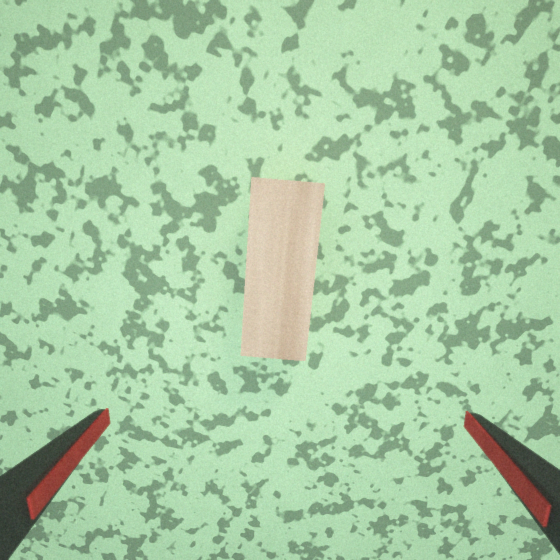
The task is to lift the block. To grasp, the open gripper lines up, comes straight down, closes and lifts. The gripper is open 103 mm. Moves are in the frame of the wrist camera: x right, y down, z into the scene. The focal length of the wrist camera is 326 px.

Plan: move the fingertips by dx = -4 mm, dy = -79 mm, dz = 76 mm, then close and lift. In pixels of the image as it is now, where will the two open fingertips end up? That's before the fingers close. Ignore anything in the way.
[178, 206] and [374, 205]

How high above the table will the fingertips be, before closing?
5 mm

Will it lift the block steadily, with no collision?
Yes.
